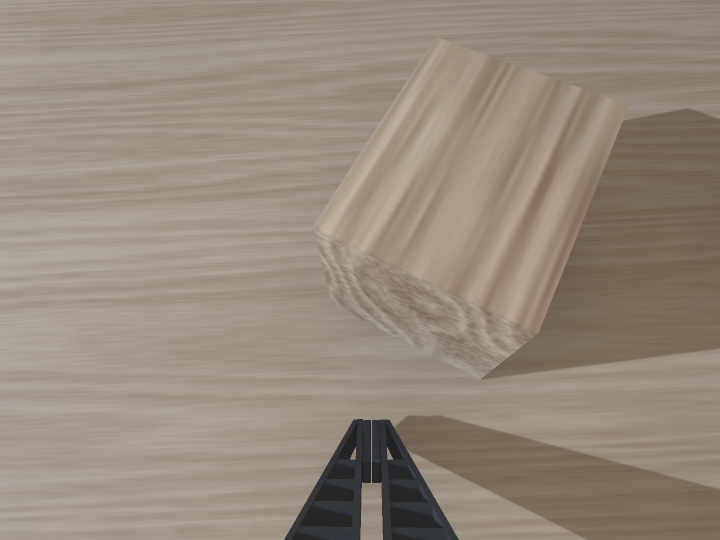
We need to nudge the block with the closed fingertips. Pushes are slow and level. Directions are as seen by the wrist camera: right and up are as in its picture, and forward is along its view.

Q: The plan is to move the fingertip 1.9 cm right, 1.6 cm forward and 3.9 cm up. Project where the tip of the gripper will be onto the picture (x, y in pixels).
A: (428, 296)

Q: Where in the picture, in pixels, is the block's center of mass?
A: (459, 219)

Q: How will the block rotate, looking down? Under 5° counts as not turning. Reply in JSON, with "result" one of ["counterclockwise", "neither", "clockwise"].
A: {"result": "neither"}
